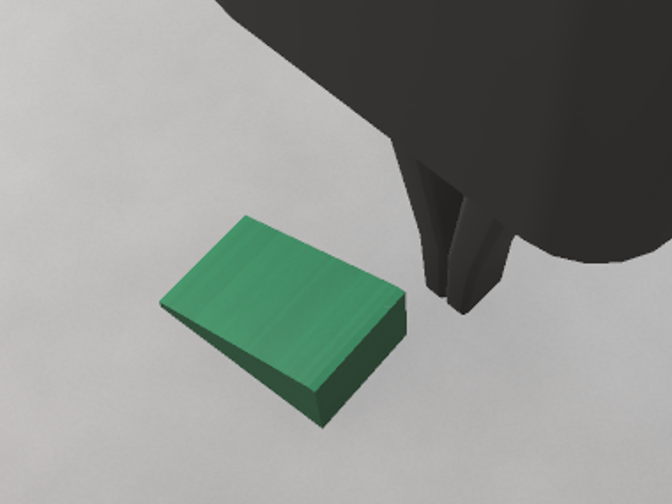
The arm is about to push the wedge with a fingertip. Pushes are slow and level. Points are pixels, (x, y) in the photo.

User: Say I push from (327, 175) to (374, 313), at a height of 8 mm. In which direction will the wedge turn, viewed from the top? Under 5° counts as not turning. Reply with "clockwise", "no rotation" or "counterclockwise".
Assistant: clockwise
